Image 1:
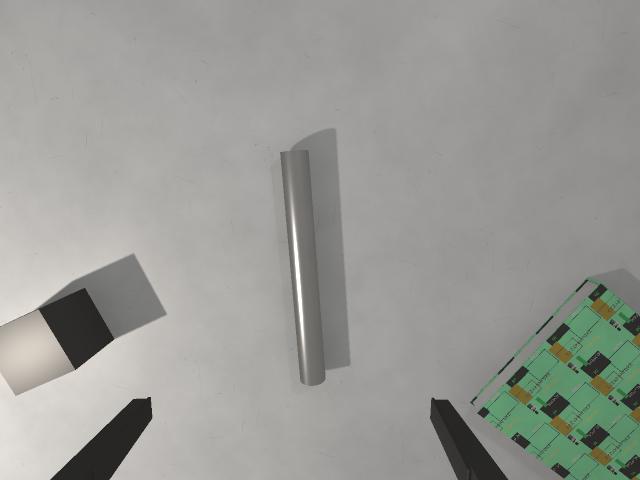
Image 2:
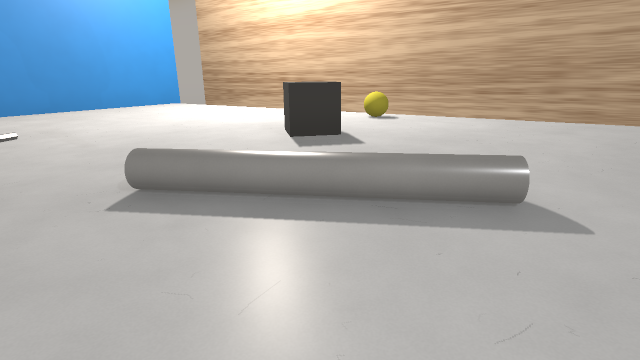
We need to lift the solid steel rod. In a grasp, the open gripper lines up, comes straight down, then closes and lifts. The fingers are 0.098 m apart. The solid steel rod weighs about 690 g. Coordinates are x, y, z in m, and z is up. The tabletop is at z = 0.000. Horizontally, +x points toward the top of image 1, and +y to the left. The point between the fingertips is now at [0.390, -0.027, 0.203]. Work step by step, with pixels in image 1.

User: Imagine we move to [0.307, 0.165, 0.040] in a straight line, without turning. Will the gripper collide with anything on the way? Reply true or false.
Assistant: Path of the gripper's tip: [291, 407] to [78, 374]
Height above the table: 0.203 m to 0.040 m
After 0.241 m, a finger hits the cube at [24, 380].
Answer: true
